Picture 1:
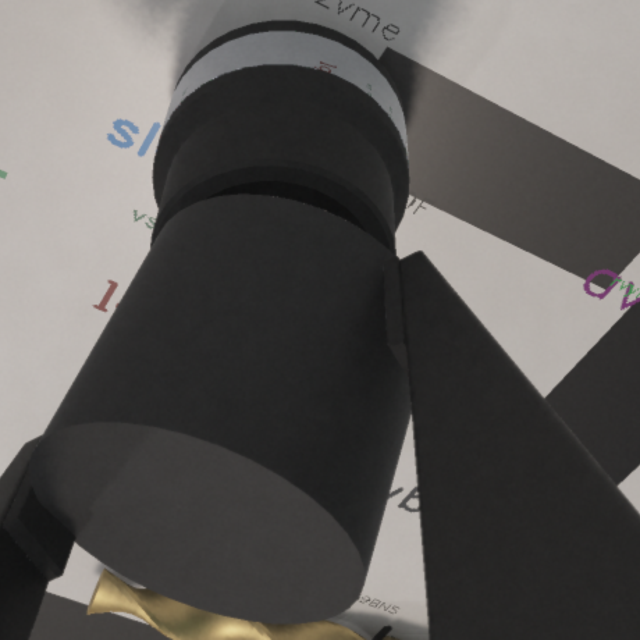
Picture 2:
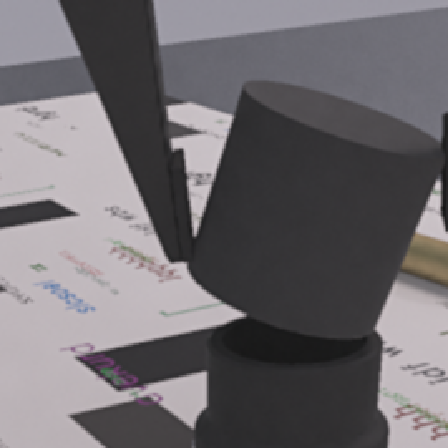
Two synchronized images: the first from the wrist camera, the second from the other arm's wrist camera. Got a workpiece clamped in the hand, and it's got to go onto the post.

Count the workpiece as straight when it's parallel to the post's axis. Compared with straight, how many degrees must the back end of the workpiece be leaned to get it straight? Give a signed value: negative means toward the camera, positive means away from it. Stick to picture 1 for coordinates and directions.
-11°
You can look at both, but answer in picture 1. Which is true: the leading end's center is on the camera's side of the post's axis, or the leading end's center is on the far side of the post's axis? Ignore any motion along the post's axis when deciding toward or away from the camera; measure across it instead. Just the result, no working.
camera's side
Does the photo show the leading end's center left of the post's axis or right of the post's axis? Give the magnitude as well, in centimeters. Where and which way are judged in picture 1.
right, 0.26 cm
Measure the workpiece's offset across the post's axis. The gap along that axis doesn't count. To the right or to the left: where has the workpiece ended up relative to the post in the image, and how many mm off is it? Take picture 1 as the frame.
To the right, 2.6 mm
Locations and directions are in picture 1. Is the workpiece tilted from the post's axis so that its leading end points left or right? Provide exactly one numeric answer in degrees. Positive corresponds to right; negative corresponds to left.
15
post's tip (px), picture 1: (273, 264)
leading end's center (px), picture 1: (290, 300)
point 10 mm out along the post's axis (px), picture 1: (267, 315)
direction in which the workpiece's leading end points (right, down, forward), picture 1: [0.26, -0.63, 0.73]
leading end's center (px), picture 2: (281, 294)
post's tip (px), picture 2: (294, 337)
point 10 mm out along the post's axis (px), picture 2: (296, 285)
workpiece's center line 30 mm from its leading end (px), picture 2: (341, 128)
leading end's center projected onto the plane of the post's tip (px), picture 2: (279, 336)
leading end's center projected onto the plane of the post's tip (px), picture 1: (293, 260)
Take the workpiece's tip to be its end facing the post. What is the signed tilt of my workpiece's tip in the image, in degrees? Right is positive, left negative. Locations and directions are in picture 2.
-18°
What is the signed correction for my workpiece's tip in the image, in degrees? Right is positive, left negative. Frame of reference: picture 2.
18°
